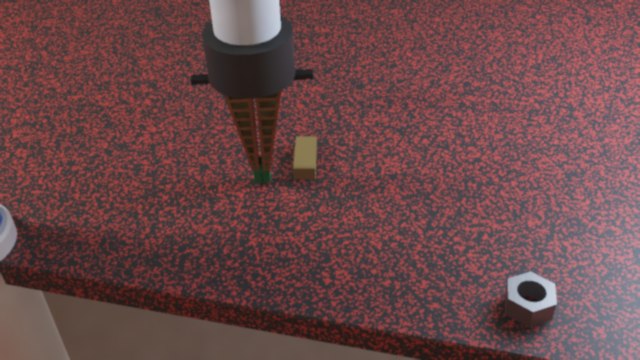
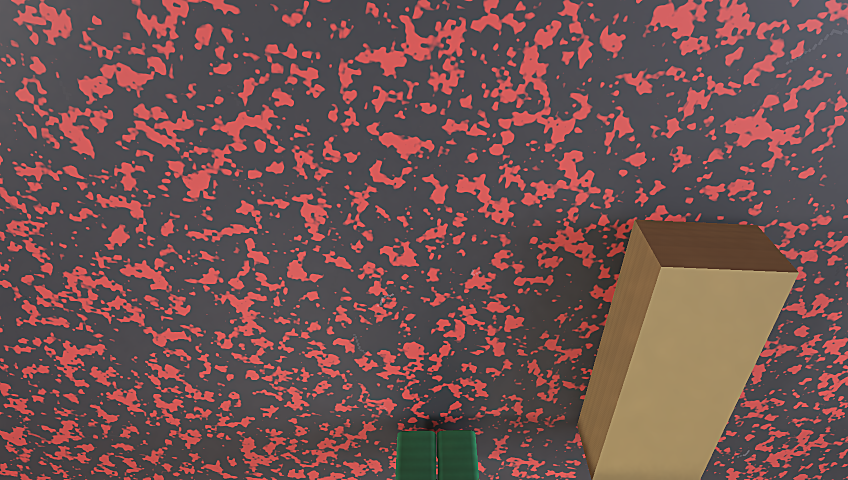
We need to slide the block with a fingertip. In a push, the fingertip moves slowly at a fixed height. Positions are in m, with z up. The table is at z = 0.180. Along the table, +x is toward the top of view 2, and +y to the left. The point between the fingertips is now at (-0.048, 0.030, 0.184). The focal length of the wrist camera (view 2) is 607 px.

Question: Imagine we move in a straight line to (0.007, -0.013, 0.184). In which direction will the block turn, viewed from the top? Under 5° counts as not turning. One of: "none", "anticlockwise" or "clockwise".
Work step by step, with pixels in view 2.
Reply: The push goes from (436, 448) to (682, 244).
In view 2, it goes mostly right.
The center of mass is at (668, 362). Projected to the push's height, it's at (663, 351).
The push's line passes above the center of mass.
Pushing right, above the center of mass, turns it clockwise.
Answer: clockwise
